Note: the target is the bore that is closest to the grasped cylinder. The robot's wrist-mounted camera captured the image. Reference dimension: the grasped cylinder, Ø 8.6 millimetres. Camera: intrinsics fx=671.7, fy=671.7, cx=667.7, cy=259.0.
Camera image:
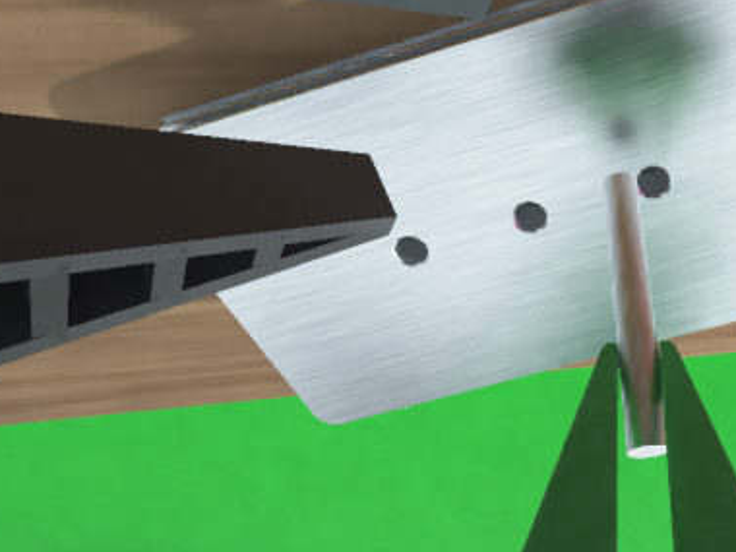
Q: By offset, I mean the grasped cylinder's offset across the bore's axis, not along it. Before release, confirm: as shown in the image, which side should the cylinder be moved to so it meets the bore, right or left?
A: Right

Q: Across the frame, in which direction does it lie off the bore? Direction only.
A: left

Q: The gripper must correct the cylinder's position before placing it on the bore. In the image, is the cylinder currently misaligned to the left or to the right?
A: To the left

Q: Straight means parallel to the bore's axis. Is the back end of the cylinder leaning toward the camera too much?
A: No

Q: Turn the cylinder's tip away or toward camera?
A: away

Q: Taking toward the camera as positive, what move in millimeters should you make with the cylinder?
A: -8.3 mm

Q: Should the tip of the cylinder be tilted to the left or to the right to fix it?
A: The tip should be tilted to the right.
